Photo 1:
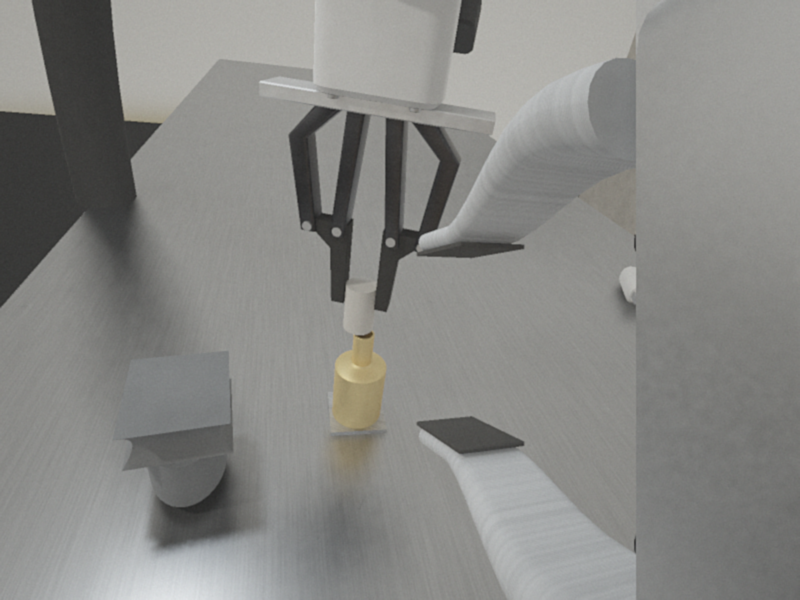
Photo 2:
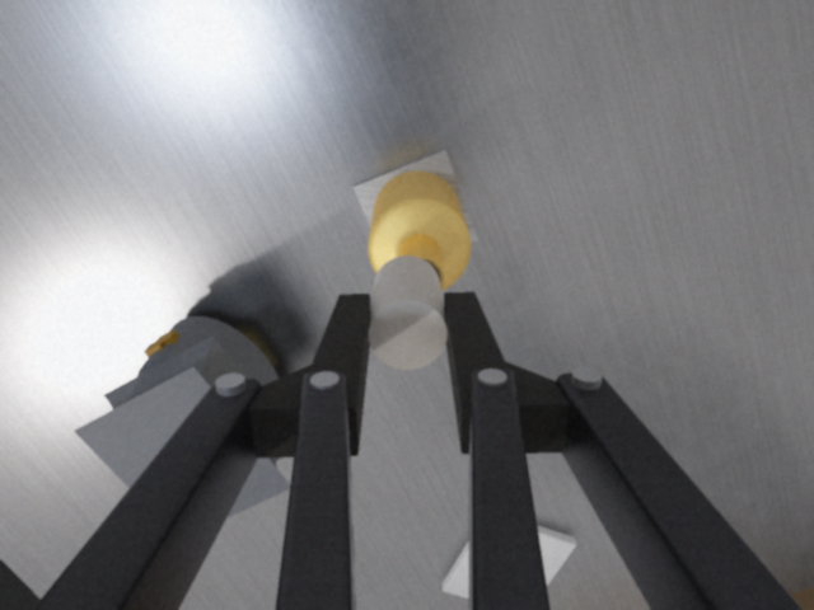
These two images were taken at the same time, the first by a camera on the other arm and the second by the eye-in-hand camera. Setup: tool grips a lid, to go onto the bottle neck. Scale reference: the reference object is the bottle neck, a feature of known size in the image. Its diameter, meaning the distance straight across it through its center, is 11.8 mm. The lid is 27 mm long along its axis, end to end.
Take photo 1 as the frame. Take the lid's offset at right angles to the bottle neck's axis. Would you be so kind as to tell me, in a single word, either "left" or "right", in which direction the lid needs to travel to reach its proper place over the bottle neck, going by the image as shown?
right
